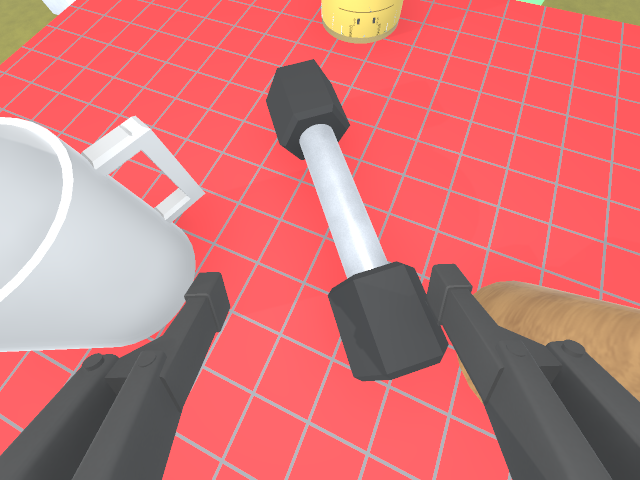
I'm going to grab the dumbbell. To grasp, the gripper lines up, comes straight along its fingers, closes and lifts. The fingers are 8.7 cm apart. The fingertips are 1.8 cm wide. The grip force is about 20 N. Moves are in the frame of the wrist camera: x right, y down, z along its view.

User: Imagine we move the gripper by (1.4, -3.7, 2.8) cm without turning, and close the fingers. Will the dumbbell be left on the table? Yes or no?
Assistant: Yes
